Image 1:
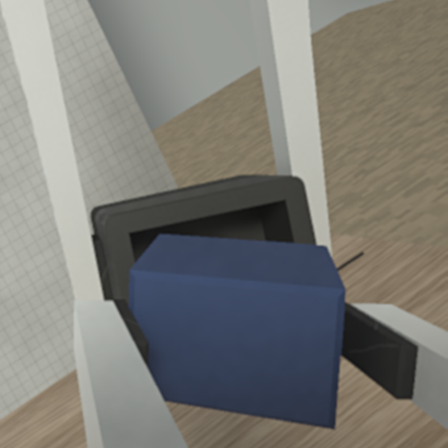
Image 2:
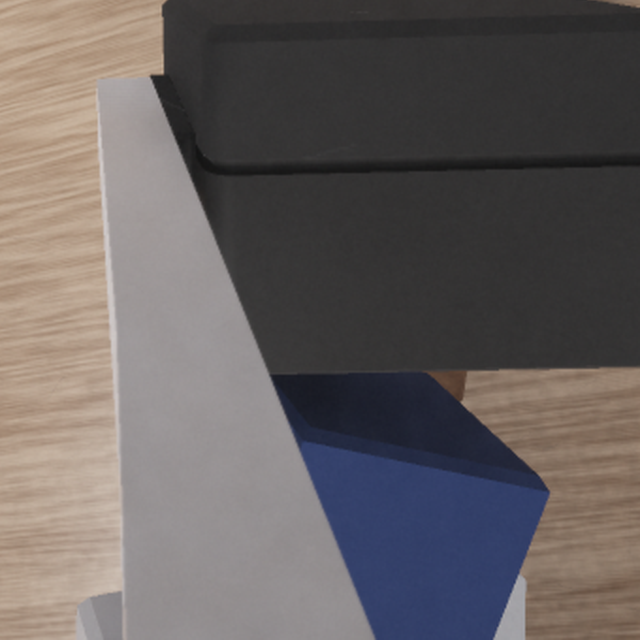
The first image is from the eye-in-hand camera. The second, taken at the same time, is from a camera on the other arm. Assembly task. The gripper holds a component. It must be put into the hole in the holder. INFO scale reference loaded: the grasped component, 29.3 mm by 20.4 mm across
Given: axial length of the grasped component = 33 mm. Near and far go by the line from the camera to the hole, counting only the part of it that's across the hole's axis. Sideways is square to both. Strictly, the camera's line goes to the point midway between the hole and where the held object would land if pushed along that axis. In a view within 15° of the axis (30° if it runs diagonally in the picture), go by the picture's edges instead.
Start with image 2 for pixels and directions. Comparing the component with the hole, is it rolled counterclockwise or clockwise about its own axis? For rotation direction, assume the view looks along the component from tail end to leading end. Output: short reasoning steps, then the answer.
Across its leading end, its midline runs from (267, 372) to (479, 420)
Matched to the hole, that would run from (257, 356) to (495, 437)
So it's rolled about 13° clockwise
Final answer: clockwise
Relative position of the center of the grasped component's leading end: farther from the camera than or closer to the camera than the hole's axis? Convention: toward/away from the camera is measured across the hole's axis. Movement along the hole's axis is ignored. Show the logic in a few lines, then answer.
Image 2: leading end at (376, 397), hole at (383, 295)
Image 1: leading end at (236, 290), hole at (218, 272)
Let g be the gap along the axis, d the offset away from image 2's camera, and s the offset to the right in image 2
s ≈ -0.8 mm
In image 2 it looks 10.5 mm out along the axis: 0.93 g - 0.38 d = 10.5
In image 1 it looks 4.6 mm out along the axis: 0.32 g + 0.81 d + 0.48 s = 4.6
Solving: g = 11.9 mm, d = 1.5 mm
Final answer: farther
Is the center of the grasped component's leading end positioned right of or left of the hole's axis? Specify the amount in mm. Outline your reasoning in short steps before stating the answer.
Leading end at (376, 397), hole at (383, 295)
Gap along the axis ≈ 12.0 mm
Pushed straight in, it lands at (375, 289)
Its miss has a component of 8.3 px left
Scale that way ≈ 10.02 px/mm
Offset = 8.3 / 10.02 = 0.8 mm
Final answer: left, 0.8 mm
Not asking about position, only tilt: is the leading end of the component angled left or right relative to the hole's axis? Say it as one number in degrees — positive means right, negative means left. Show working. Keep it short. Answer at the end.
Leading end at (376, 397)
10 mm back along its center line: (345, 480)
If it were straight, that would be at (377, 486)
The difference has a component of 32.8 px left
At about 9.86 px/mm, that's 32.8 / 9.86 = 3.3 mm
Its tail end leans asin(3.3 / 10) = 19° that way, so its leading end points right
Final answer: +19
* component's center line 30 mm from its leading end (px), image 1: (228, 341)
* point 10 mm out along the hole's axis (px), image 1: (233, 280)
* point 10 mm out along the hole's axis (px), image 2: (384, 387)
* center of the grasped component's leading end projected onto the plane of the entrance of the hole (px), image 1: (218, 280)
